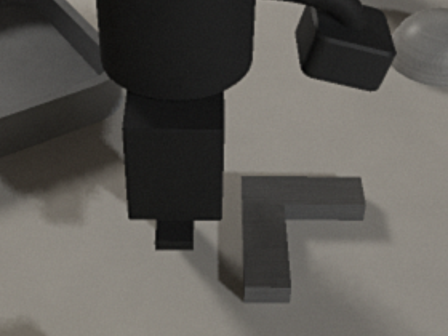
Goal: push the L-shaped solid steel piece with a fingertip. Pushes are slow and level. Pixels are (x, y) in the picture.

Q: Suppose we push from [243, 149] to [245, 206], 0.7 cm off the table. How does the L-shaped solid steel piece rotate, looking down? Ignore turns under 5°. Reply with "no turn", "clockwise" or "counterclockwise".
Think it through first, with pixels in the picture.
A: In the picture, it goes mostly down.
The center of mass is at [285, 222].
The push's line passes left of the center of mass.
Pushing down, left of the center of mass, turns it counterclockwise.
Answer: counterclockwise
